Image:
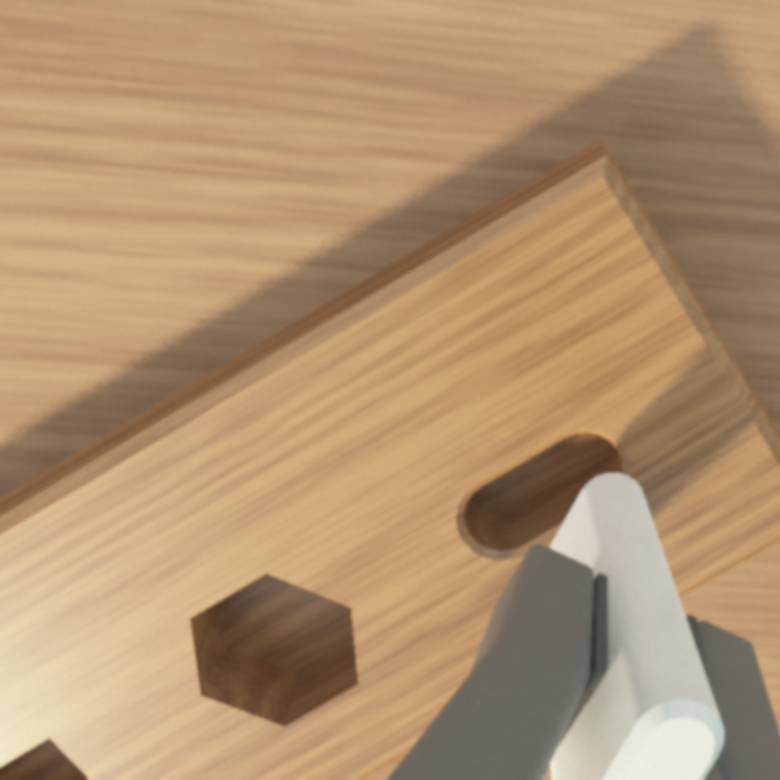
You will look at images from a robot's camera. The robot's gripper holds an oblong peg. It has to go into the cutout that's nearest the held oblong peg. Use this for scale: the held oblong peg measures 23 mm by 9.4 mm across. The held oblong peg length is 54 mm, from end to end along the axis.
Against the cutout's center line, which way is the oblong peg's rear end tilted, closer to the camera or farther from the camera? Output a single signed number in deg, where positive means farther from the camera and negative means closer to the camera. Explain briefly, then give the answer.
Tip at (587, 539)
30 mm back along its center line: (613, 661)
If it were straight, that would be at (597, 666)
The difference has a component of 4.2 px closer to the camera
At about 7.35 px/mm, that's 4.2 / 7.35 = 0.6 mm
Its rear end leans asin(0.6 / 30) = 1° that way, so its tip points farther from the camera
So: -1
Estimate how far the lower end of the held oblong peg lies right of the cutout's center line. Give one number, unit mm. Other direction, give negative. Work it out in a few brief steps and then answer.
Tip at (587, 539), cutout at (543, 495)
Gap along the axis ≈ 4.3 mm
Pushed straight in, it lands at (585, 525)
Its miss has a component of 41.2 px right
Scale that way ≈ 6.95 px/mm
Offset = 41.2 / 6.95 = 5.9 mm
So: 5.9
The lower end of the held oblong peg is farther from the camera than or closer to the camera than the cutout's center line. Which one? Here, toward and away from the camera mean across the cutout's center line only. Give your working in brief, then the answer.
Tip at (587, 539), cutout at (543, 495)
Gap along the axis ≈ 4.3 mm
Pushed straight in, it lands at (585, 525)
Its miss has a component of 32.4 px farther from the camera
Scale that way ≈ 6.22 px/mm
Offset = 32.4 / 6.22 = 5.2 mm
So: farther
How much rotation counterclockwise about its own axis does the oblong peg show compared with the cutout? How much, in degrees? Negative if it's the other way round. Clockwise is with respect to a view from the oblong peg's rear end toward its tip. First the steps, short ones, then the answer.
Across its tip, its midline runs from (565, 530) to (608, 548)
Matched to the cutout, that would run from (574, 521) to (599, 557)
So it's rolled about 30° counterclockwise
So: 30
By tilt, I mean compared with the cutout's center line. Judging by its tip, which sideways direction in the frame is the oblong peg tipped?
Left
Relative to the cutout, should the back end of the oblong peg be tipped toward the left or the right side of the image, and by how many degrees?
Toward the left side, 4 degrees
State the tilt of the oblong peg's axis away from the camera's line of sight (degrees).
28
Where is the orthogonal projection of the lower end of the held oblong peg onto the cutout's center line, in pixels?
(543, 509)
